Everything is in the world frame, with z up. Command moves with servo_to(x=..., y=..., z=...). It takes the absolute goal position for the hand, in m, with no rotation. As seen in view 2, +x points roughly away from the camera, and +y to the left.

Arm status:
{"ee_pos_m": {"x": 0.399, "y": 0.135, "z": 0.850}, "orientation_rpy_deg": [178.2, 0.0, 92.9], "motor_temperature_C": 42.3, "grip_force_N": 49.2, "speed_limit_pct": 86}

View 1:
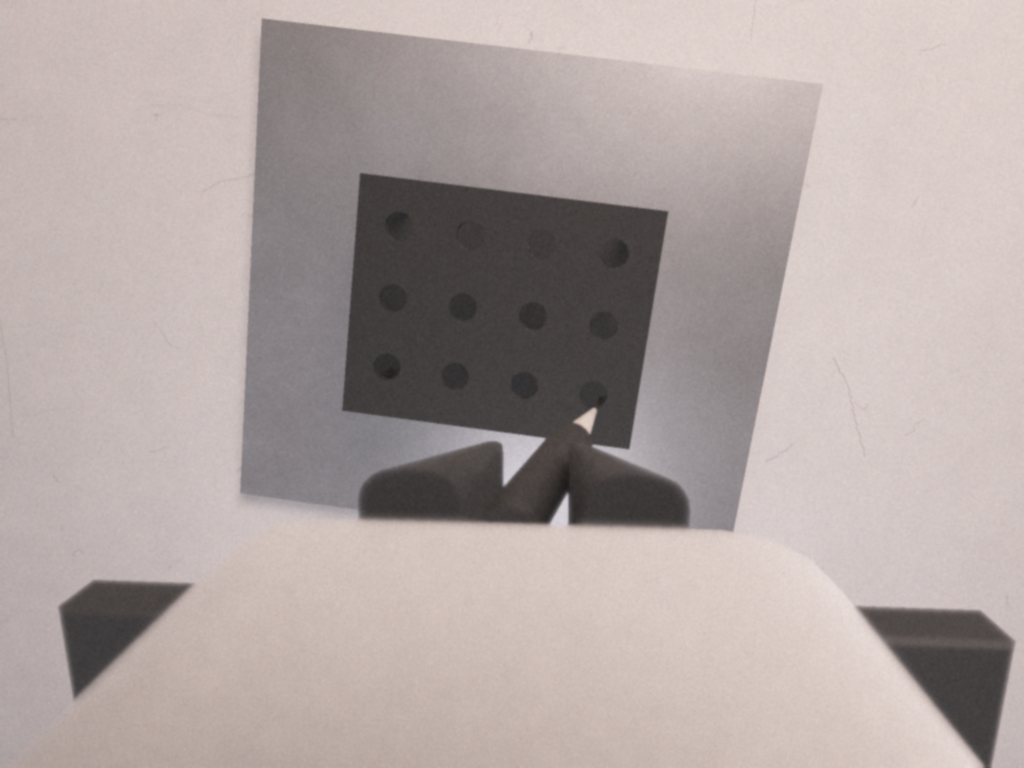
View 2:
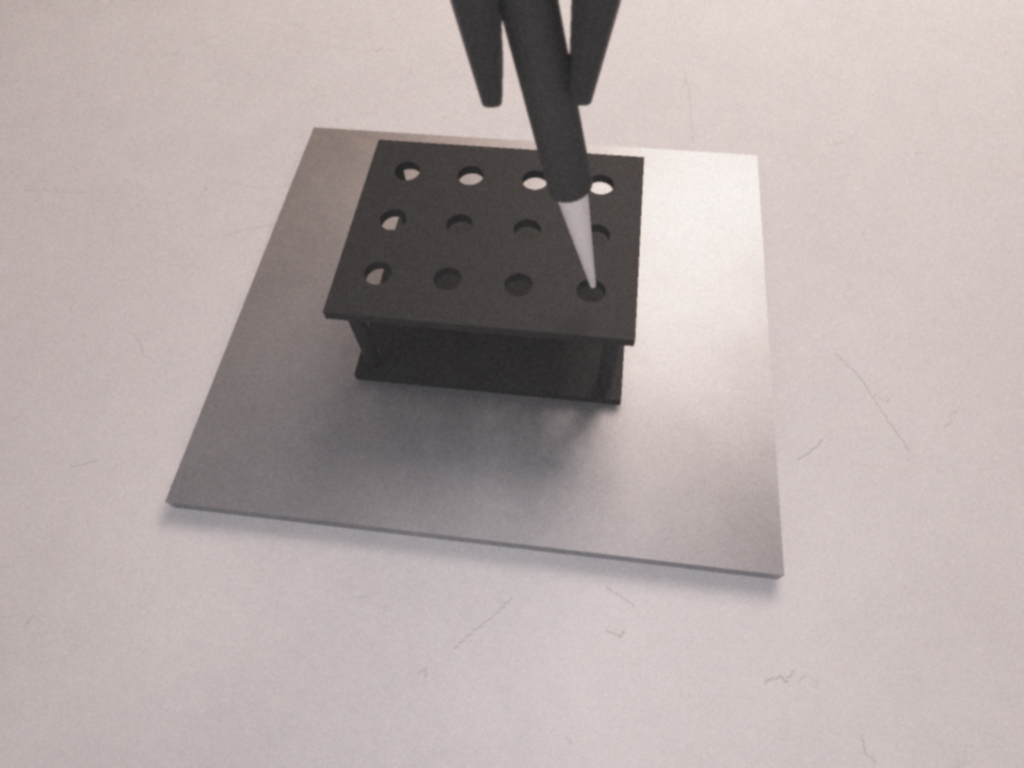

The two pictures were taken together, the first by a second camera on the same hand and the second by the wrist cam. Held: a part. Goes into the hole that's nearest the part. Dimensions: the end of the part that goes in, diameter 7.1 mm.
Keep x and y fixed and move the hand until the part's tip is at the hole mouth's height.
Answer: servo_to(x=0.399, y=0.135, z=0.844)
